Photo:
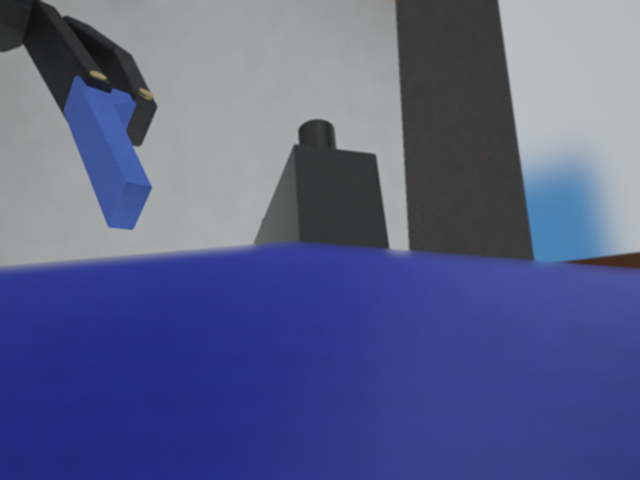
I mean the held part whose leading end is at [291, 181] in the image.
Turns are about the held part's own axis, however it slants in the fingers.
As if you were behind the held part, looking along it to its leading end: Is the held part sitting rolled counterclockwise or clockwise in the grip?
clockwise

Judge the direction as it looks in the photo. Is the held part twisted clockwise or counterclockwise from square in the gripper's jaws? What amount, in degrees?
17° clockwise
